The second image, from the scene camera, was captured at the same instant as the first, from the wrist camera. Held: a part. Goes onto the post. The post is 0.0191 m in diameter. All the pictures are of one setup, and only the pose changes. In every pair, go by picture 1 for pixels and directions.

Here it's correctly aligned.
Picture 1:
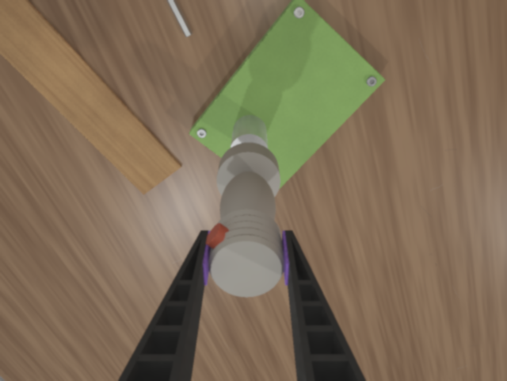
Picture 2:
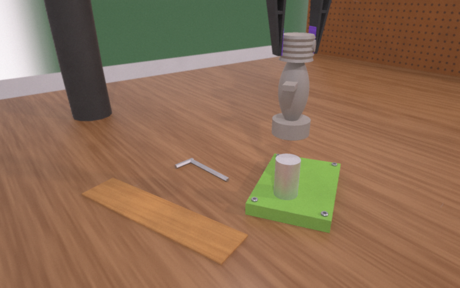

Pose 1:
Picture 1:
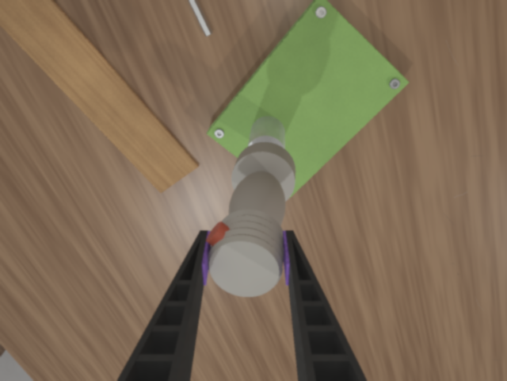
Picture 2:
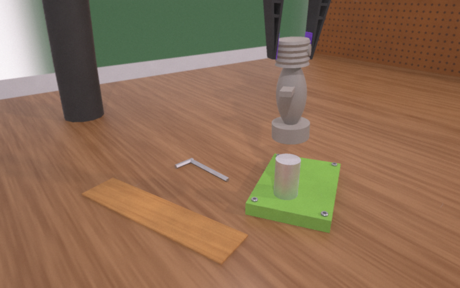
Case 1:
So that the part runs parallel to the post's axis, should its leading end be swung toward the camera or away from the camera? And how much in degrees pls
0°
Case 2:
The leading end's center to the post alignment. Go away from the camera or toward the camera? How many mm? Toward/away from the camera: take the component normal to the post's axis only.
0 mm
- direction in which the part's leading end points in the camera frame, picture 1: [0.12, -0.48, 0.87]

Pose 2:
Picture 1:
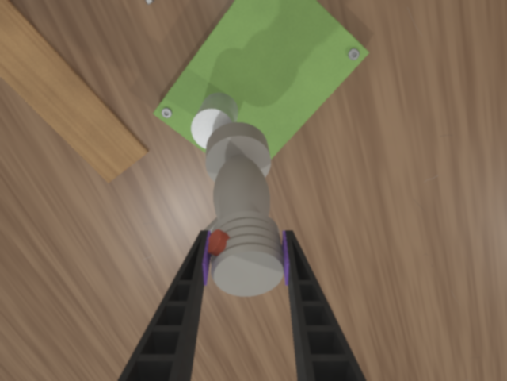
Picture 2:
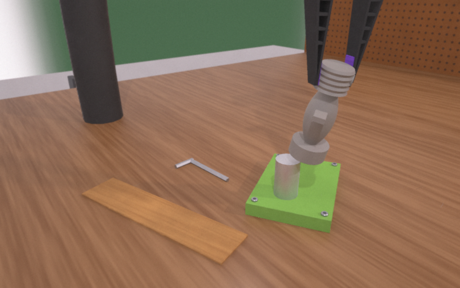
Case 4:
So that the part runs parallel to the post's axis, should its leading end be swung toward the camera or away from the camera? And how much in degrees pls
10° away
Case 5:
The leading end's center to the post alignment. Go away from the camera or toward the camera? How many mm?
4 mm toward
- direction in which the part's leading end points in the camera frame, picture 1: [-0.08, -0.63, 0.77]

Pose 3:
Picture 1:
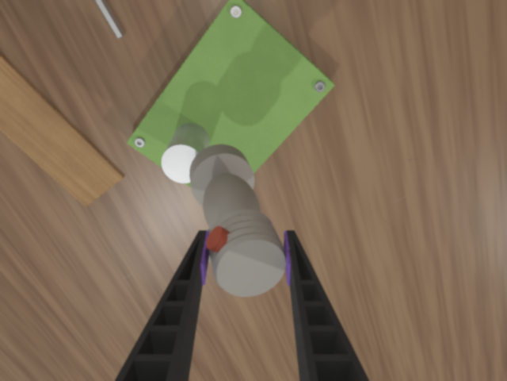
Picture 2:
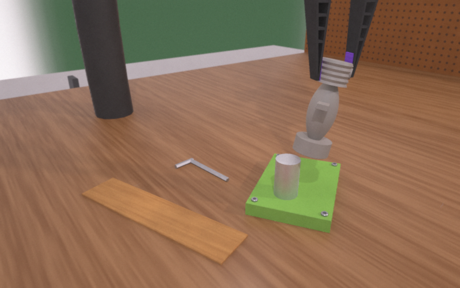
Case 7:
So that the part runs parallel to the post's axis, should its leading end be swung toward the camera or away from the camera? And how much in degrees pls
4° toward
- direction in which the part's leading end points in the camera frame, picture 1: [-0.21, -0.46, 0.86]
